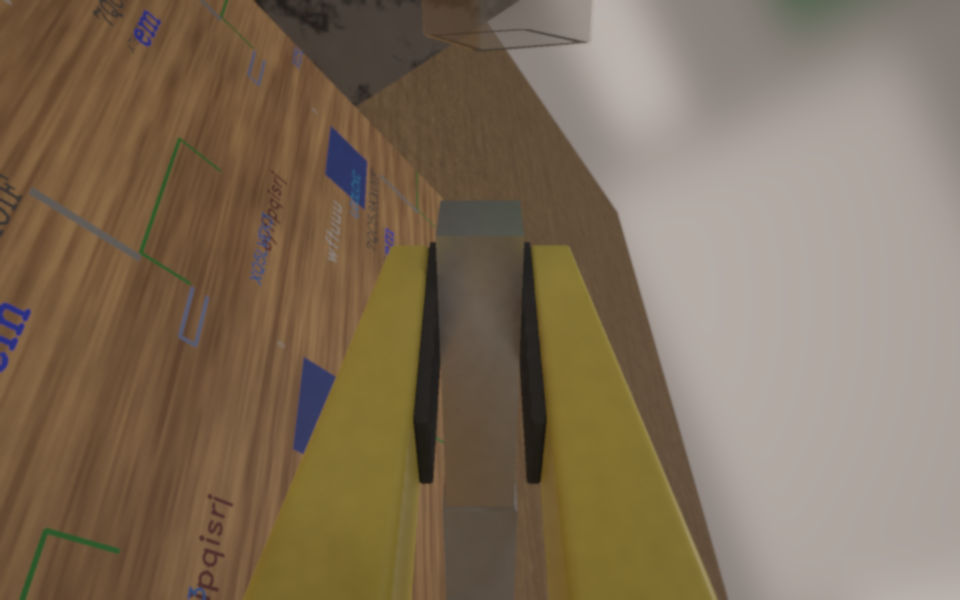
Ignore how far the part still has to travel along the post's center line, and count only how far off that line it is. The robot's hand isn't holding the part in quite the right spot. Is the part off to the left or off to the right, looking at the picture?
It's off to the right.

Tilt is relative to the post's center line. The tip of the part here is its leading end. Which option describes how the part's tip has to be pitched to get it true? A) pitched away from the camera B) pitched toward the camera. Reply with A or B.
A

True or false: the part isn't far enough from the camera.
False
